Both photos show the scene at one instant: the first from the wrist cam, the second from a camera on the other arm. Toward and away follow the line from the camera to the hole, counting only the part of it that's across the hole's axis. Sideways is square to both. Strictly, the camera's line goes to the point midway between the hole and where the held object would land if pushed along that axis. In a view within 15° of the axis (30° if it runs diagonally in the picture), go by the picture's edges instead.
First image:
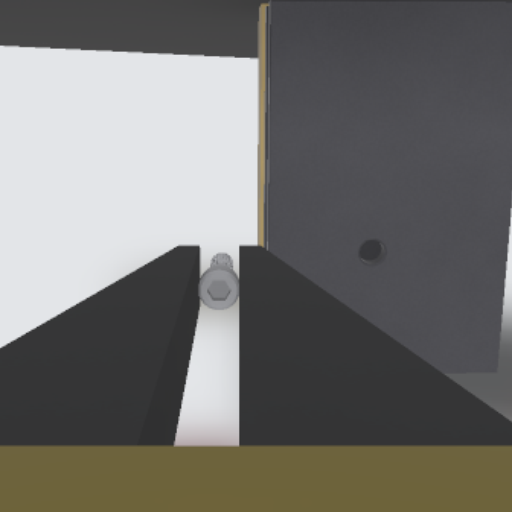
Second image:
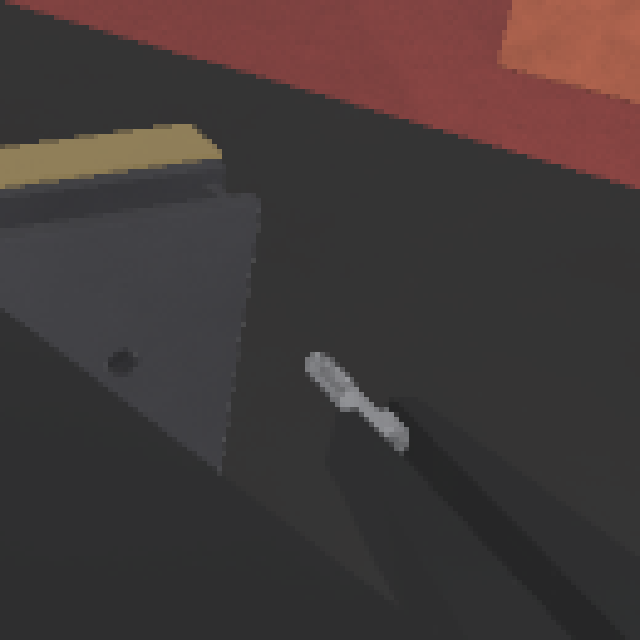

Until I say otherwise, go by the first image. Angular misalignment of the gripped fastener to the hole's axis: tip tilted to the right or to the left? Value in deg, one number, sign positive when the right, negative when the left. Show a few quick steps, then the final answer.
Tip at (222,263)
30 mm back along its center line: (219,290)
If it were straight, that would be at (222,295)
The difference has a component of 3.3 px to the left
At about 4.48 px/mm, that's 3.3 / 4.48 = 0.7 mm
Its rear end leans asin(0.7 / 30) = 1° that way, so its tip points to the right
Answer: 1
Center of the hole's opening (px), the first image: (372,252)
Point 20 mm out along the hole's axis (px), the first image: (388,270)
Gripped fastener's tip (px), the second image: (315,361)
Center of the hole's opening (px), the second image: (123,364)
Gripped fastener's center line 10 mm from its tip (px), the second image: (339,387)
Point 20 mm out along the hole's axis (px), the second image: (161,417)
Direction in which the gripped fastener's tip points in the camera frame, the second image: [-0.32, -0.54, 0.78]
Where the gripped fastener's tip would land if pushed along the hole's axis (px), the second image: (290,334)
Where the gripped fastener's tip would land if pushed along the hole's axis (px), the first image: (221,253)
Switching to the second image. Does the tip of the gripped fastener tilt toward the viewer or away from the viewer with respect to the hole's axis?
Toward
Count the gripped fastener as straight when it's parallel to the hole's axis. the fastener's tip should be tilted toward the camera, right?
no
